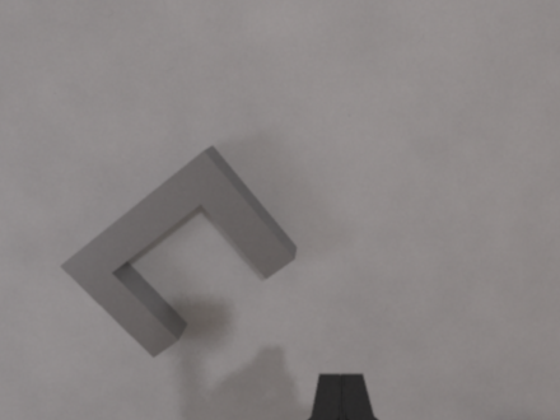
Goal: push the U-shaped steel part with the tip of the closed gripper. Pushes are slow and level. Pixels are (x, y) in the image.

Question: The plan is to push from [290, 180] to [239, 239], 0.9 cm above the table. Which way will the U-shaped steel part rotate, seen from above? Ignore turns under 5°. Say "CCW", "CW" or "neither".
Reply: CW
